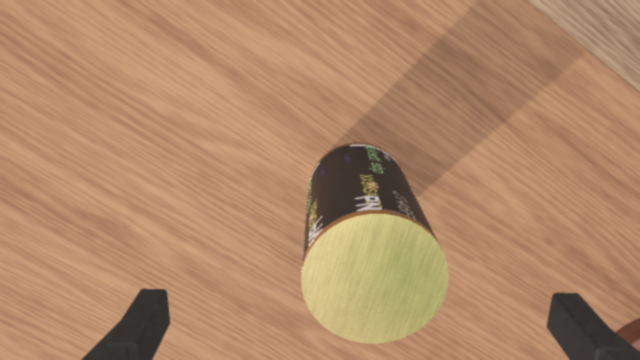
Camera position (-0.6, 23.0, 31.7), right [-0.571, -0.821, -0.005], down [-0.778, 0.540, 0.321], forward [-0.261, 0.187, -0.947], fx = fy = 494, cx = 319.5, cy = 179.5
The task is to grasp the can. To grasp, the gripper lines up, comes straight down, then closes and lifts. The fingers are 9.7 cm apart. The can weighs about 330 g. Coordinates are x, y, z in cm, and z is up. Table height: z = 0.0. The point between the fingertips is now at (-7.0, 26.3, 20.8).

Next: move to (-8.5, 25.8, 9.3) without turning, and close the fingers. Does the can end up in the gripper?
No
